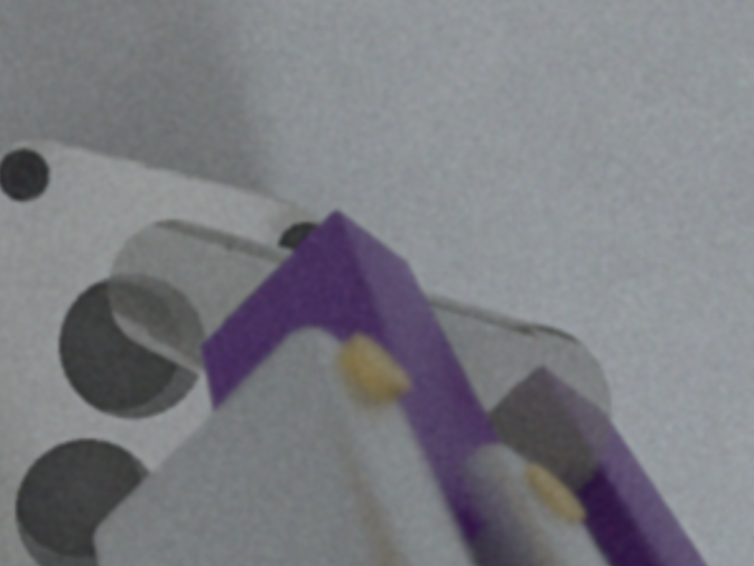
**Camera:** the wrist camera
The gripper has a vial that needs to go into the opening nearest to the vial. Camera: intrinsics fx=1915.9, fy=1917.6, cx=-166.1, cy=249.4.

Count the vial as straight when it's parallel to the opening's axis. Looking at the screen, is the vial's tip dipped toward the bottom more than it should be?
No
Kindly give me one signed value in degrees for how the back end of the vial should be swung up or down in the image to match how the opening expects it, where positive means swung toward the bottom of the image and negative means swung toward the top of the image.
-10°
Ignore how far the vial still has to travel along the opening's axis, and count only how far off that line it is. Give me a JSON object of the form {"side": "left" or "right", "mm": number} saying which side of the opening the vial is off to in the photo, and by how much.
{"side": "right", "mm": 2.5}
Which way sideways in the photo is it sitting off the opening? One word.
right
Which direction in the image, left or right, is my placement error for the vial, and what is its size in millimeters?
Right, 2.5 mm
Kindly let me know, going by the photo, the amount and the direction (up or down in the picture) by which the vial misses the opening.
Up, 7.1 mm
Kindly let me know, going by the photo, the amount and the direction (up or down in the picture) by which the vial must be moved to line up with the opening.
Down, 7.1 mm
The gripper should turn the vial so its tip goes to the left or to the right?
So the tip goes to the right.
